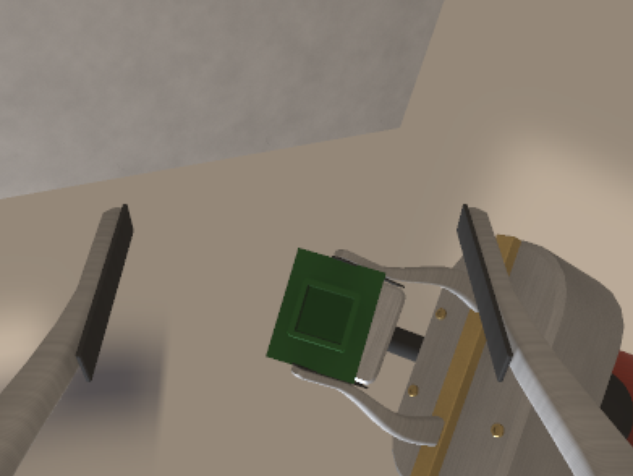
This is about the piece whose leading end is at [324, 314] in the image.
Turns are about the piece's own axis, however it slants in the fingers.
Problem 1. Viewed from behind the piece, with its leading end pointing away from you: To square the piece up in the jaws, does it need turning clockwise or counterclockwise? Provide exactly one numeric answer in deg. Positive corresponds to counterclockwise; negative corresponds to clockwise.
4
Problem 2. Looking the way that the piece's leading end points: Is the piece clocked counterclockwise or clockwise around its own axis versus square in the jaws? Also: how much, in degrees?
Clockwise, 4°
